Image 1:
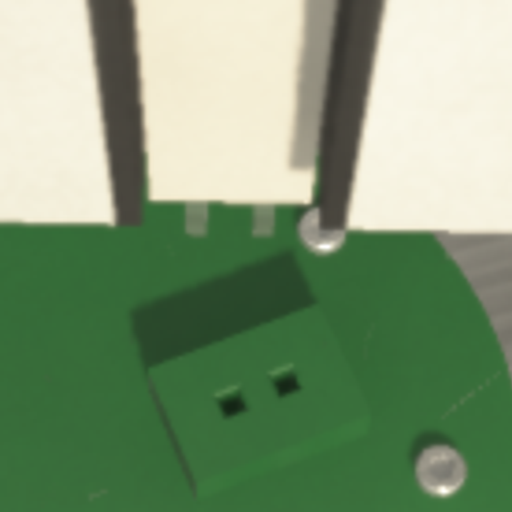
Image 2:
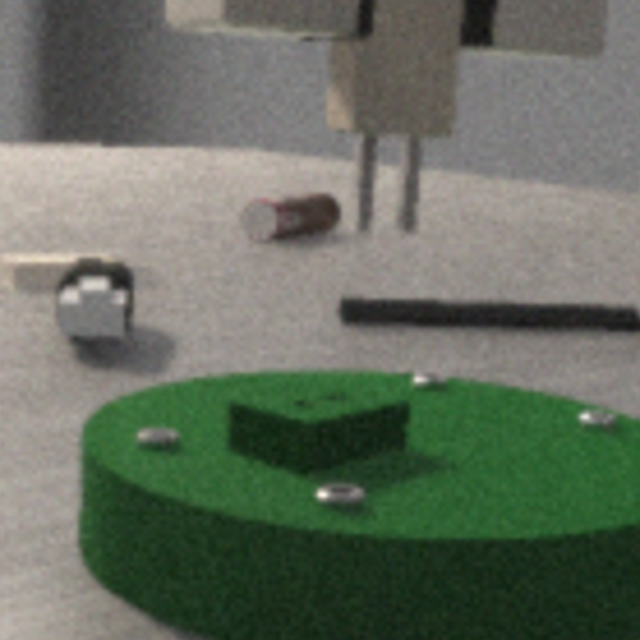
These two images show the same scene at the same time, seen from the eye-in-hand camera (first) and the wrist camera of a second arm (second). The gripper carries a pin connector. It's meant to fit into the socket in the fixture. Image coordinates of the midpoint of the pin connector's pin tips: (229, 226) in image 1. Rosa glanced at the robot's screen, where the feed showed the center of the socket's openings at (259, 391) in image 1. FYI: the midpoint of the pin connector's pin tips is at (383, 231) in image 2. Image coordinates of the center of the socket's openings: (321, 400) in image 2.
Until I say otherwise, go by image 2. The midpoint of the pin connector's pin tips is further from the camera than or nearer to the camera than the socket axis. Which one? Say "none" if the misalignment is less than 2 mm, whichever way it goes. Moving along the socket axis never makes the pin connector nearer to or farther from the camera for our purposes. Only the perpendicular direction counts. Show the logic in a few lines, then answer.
Image 2: tip at (383, 231), socket at (321, 400)
Image 1: tip at (229, 226), socket at (259, 391)
Let g be the gap along the axis, d the offset away from image 2's camera, and s the offset to the right in image 2
s ≈ 5.3 mm
In image 2 it looks 17.3 mm out along the axis: 0.97 g + 0.23 d = 17.3
In image 1 it looks 12.4 mm out along the axis: 0.35 g - 0.86 d + 0.36 s = 12.4
Solving: g = 18.9 mm, d = -4.5 mm
Answer: nearer

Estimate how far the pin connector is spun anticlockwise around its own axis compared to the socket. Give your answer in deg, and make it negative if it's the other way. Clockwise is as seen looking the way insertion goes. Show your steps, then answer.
Across its tip, its midline runs from (353, 231) to (412, 231)
Matched to the socket, that would run from (362, 232) to (403, 230)
So it's rolled about 24° clockwise
Answer: -24
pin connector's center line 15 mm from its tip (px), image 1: (232, 127)
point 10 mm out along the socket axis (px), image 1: (262, 347)
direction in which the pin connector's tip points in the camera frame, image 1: [-0.01, 0.38, 0.93]
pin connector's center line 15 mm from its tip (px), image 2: (392, 80)
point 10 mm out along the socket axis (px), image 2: (326, 307)
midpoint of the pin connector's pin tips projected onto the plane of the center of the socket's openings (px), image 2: (371, 413)
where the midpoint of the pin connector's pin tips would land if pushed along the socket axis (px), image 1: (227, 323)

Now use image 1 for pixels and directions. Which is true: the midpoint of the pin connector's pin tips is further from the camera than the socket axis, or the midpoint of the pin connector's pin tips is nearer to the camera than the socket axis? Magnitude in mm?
6.2 mm further

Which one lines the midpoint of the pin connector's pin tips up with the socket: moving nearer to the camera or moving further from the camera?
nearer

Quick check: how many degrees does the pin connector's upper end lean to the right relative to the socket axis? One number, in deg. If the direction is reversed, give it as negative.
0
